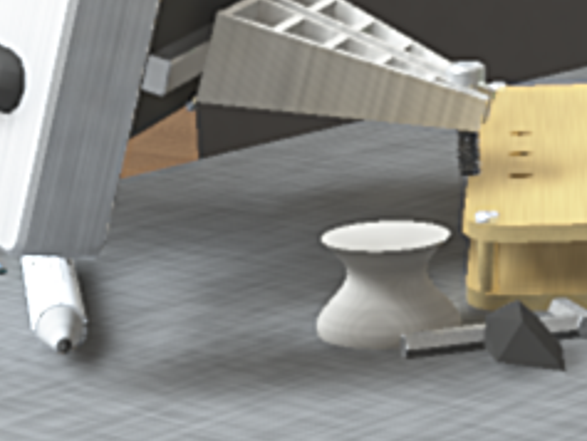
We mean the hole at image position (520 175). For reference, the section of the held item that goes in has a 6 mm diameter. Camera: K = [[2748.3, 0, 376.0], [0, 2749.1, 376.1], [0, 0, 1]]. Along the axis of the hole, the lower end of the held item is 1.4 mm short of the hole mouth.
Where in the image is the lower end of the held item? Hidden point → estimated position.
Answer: x=469, y=174
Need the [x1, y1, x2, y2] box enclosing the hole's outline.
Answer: [507, 172, 533, 178]
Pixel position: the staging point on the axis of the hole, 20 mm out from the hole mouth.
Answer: x=518, y=96
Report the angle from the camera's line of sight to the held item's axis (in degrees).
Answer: 76°
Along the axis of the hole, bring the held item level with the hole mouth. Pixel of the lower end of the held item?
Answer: x=469, y=180
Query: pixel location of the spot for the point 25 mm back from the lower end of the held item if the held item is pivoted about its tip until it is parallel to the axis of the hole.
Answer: x=466, y=75
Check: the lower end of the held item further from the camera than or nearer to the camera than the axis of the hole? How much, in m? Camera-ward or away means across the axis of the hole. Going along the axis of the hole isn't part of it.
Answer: Hard to tell from this view: probably between 0.0110 m nearer and 0.0020 m further. I'd look again from closer, or from another side.
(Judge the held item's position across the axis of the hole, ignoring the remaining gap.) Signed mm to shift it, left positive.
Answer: -12.6 mm
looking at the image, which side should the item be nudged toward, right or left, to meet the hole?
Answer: right
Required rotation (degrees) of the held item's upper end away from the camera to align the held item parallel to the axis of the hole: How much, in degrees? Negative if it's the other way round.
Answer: 2
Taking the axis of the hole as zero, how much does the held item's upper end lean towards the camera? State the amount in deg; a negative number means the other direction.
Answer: 2
